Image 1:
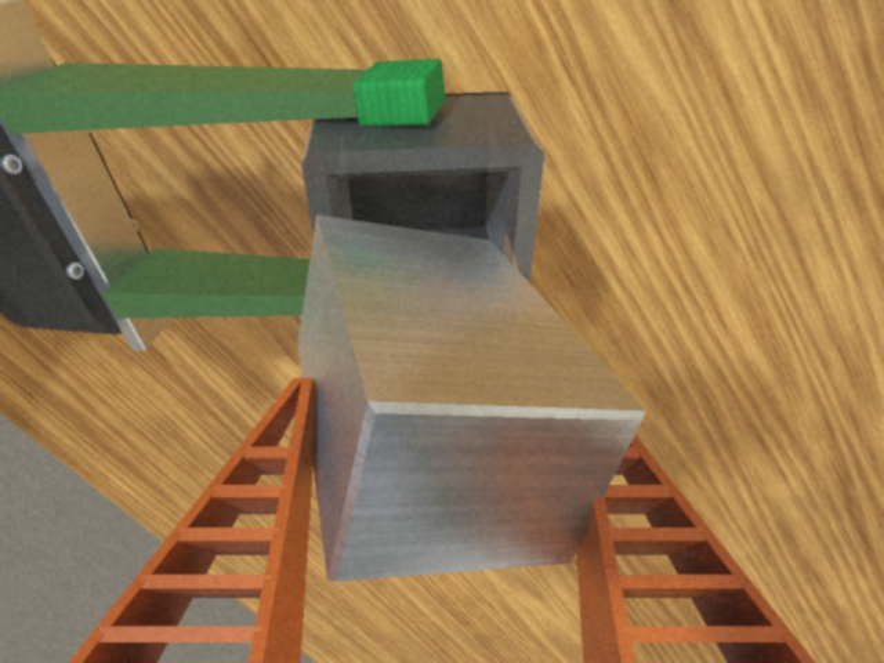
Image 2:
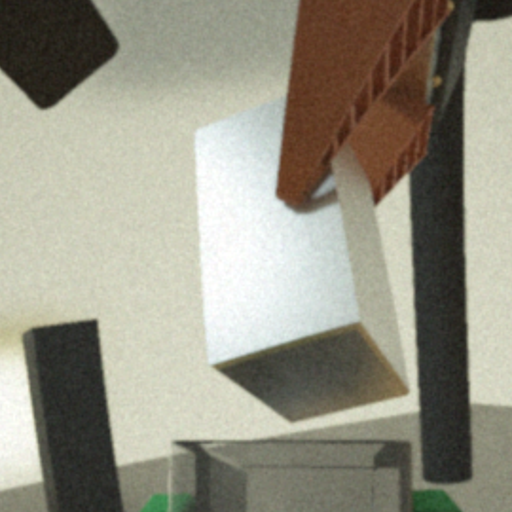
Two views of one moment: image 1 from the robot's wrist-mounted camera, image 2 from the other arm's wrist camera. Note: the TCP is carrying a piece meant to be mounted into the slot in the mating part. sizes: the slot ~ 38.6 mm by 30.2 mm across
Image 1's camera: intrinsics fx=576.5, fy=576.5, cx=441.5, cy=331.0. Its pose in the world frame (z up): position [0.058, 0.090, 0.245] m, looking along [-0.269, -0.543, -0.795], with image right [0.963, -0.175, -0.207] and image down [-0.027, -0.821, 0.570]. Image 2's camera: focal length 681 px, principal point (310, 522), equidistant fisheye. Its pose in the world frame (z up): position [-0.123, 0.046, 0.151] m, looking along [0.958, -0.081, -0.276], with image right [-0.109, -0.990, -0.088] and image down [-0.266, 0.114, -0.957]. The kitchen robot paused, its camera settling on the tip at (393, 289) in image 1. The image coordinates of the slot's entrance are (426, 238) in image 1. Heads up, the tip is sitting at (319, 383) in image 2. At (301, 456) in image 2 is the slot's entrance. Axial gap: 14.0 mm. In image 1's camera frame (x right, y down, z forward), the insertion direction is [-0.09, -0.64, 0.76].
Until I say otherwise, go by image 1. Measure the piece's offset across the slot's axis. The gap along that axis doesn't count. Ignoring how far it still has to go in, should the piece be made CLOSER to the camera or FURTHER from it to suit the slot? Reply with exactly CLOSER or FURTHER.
CLOSER
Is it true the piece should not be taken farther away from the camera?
Yes
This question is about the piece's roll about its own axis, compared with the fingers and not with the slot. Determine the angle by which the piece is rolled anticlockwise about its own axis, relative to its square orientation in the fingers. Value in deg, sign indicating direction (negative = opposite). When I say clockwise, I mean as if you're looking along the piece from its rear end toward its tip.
-14
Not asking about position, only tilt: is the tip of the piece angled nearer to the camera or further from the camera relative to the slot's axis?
Further
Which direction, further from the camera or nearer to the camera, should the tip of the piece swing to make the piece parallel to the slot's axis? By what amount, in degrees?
Nearer, 8°
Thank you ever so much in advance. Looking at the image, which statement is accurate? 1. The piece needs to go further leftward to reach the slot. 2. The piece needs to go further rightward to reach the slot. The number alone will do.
2
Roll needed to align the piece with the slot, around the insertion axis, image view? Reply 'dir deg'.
ccw 16
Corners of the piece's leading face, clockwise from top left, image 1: (320, 218), (484, 241), (453, 347), (302, 336)
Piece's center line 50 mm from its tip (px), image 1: (459, 436)
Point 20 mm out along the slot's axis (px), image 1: (433, 287)
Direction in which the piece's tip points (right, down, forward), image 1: [-0.27, -0.50, 0.82]
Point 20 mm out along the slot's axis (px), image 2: (303, 364)
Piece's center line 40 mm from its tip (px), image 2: (297, 225)
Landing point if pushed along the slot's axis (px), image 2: (318, 451)
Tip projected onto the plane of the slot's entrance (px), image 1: (391, 255)
